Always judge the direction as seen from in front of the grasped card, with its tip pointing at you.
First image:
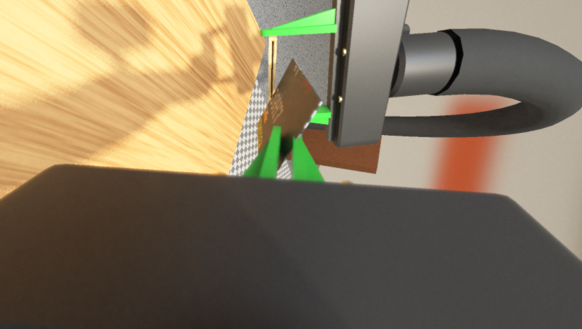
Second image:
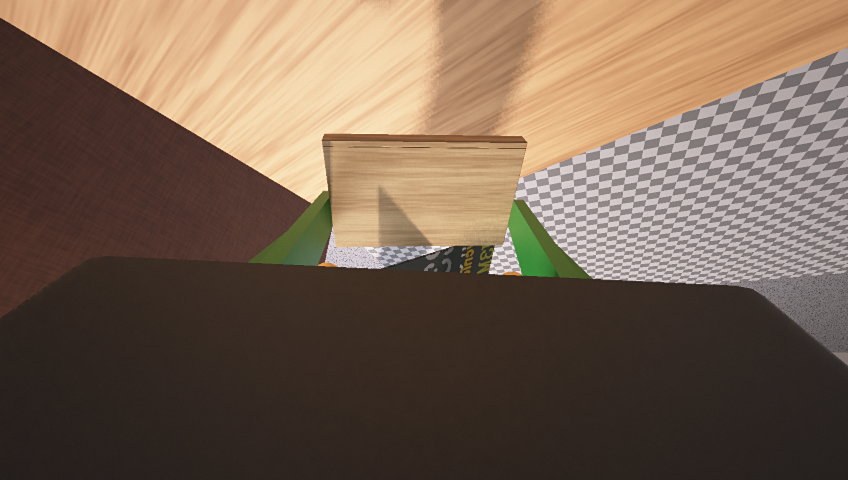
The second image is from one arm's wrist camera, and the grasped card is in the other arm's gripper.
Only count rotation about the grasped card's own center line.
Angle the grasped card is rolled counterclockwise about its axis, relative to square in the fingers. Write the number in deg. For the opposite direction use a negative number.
26
